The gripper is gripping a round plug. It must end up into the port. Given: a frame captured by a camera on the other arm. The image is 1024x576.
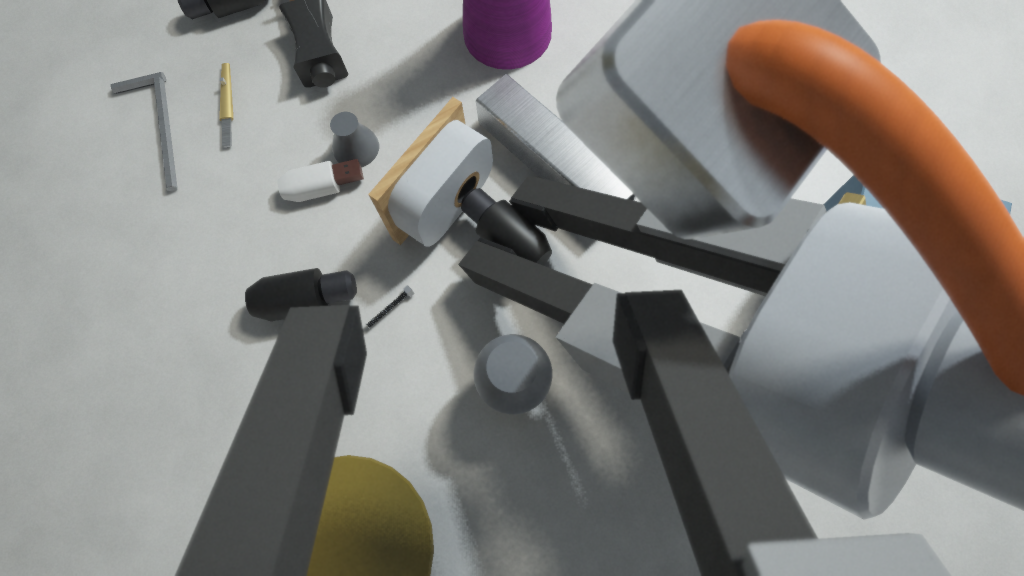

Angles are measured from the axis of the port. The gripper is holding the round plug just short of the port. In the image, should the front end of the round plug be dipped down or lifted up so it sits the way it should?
down
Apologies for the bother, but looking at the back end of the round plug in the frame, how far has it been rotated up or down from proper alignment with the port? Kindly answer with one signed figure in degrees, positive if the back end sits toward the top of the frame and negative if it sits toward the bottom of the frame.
-7.6°
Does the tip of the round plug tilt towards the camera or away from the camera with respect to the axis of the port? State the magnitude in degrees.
4.2° away
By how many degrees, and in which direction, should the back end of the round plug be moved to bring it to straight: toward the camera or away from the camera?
4.2°, away from the camera
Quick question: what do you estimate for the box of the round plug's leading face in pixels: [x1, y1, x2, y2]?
[461, 189, 476, 205]
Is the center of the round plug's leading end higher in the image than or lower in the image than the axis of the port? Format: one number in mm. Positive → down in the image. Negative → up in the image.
2.3
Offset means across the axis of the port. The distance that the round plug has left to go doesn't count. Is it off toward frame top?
No
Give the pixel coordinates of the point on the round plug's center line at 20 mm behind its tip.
(501, 226)
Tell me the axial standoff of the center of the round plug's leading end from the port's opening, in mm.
0.8
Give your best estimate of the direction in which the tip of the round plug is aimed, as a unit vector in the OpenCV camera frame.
[-0.71, -0.65, 0.26]
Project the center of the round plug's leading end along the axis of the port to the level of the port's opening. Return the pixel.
(467, 196)
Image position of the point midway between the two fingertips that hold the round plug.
(501, 229)
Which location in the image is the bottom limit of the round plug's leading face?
(462, 205)
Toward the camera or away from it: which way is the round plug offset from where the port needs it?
Away
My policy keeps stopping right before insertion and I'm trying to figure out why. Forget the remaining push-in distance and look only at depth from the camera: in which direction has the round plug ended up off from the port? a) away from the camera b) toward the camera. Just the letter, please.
a
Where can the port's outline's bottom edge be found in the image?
(458, 203)
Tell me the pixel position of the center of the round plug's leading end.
(468, 197)
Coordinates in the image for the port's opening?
(467, 189)
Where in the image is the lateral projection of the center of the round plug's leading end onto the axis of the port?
(468, 190)
